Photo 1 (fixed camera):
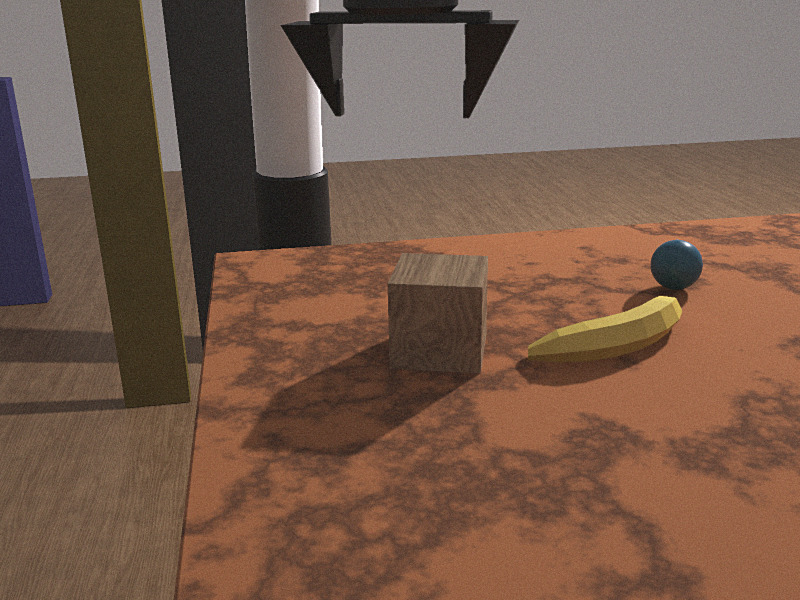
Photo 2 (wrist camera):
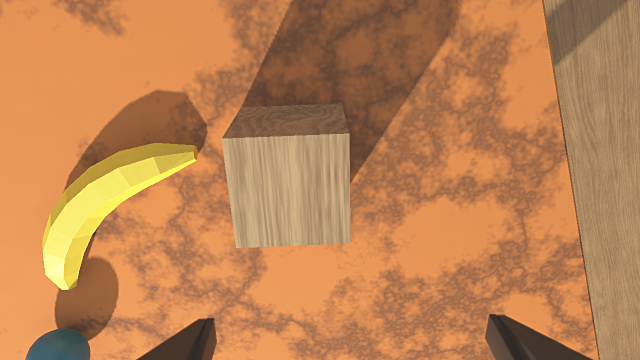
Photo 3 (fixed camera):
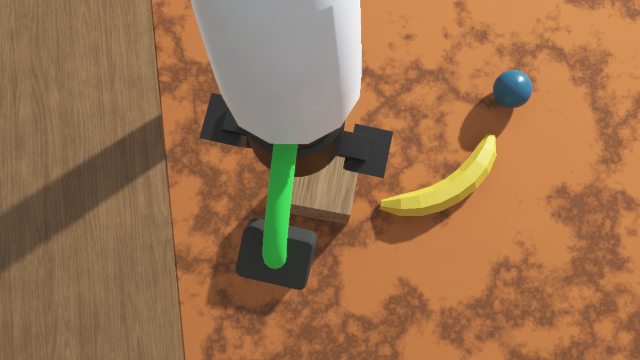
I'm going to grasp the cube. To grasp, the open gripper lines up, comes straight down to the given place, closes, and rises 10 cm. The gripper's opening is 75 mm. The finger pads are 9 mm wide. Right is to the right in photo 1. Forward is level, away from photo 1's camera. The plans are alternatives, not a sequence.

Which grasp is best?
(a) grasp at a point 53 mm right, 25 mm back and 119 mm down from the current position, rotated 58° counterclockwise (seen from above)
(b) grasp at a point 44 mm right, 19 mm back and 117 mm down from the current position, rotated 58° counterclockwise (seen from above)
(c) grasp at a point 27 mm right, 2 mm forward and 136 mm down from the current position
(c)

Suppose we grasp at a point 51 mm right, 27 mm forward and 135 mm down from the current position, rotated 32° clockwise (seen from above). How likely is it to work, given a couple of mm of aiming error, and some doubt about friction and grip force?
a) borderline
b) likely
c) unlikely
c

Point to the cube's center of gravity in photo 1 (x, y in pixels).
(439, 311)

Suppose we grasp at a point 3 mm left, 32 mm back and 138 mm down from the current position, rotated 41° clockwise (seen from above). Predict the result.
It slips out as the fingers close.

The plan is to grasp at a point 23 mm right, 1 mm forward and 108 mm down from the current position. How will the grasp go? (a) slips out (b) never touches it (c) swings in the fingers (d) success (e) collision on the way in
d

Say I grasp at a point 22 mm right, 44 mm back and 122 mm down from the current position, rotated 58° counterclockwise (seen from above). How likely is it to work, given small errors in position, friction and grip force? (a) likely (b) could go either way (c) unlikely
c

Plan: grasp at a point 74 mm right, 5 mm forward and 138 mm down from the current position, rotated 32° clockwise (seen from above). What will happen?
A finger hits the cube on the way in.

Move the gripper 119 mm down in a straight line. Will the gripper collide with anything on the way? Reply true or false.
true

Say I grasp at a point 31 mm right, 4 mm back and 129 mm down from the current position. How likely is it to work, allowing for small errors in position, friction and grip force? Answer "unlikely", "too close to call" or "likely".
too close to call
